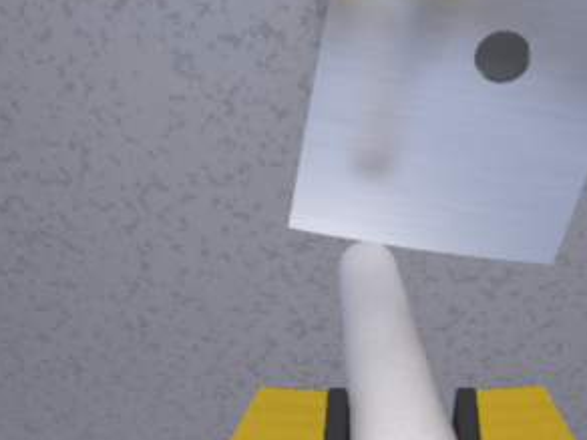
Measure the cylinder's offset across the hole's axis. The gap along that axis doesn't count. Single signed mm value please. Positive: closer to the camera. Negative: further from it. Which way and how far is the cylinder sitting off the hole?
-31.7

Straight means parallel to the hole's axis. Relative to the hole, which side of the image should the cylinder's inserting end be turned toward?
Right

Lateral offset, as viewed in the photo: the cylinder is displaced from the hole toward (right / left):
Left

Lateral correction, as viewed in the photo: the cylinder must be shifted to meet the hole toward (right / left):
Right

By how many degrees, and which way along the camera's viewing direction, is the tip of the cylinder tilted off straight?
23° away from the camera
